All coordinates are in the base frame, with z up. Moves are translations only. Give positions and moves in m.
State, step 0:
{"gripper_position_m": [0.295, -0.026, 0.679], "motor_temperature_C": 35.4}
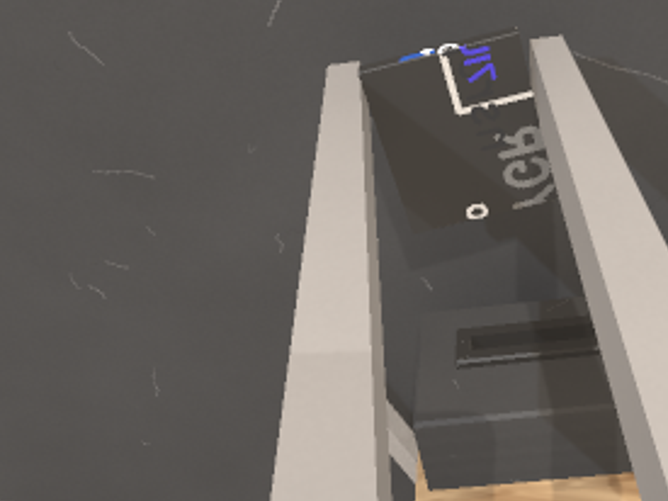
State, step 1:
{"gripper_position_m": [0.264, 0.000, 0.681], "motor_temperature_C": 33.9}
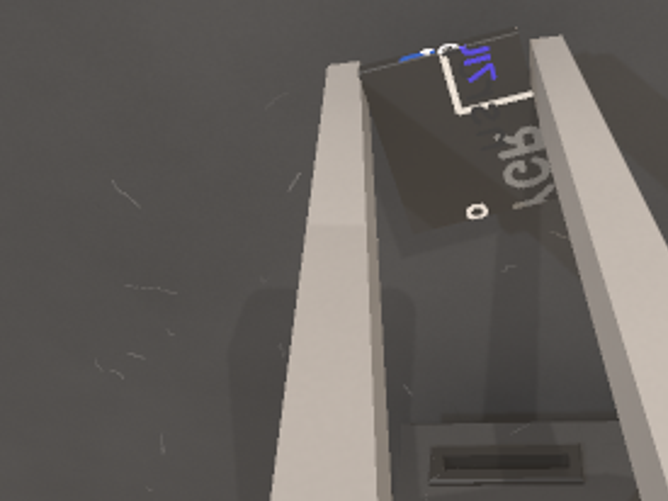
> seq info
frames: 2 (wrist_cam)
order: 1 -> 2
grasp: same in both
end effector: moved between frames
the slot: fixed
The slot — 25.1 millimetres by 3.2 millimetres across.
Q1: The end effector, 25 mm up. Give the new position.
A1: [0.264, 0.000, 0.706]
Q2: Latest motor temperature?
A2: 33.9 C
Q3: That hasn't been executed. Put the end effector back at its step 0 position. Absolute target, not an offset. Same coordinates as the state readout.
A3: [0.295, -0.026, 0.679]
